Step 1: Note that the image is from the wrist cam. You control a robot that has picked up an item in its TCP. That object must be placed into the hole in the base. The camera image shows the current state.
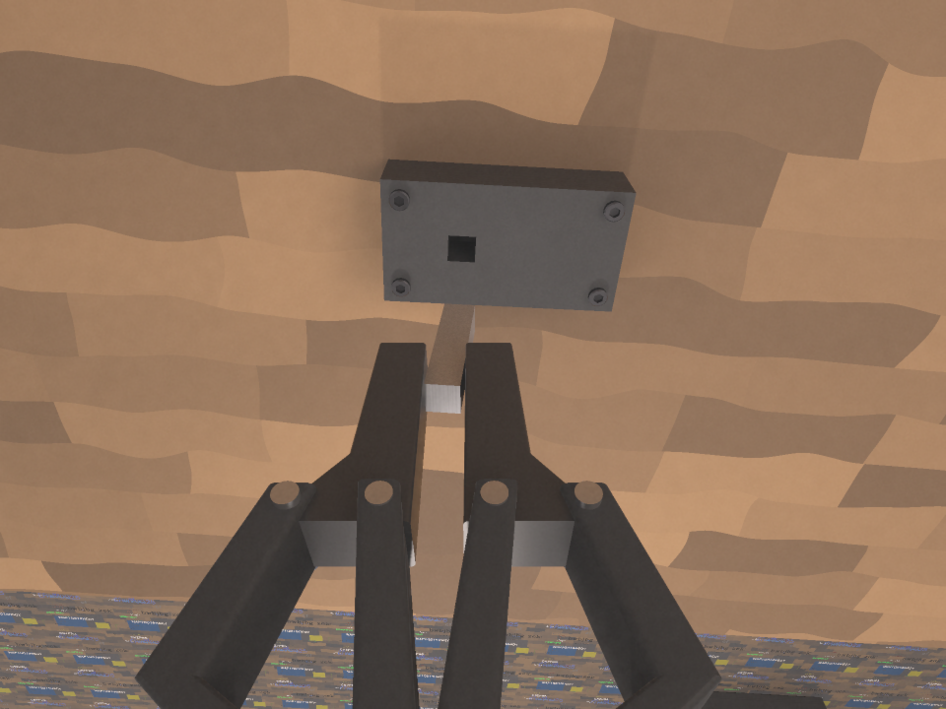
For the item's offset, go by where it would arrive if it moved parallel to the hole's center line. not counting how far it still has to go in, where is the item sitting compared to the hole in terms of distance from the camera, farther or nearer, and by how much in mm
farther, 0.6 mm
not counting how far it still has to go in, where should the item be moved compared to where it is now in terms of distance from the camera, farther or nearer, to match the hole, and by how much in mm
nearer, 0.6 mm
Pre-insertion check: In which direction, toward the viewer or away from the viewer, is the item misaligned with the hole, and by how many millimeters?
Away from the viewer, 0.6 mm
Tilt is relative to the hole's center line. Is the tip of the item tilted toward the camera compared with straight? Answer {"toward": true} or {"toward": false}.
{"toward": true}
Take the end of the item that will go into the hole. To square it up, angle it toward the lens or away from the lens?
Away from the lens
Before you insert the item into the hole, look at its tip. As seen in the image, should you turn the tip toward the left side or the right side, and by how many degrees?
The left side, 5.2 degrees
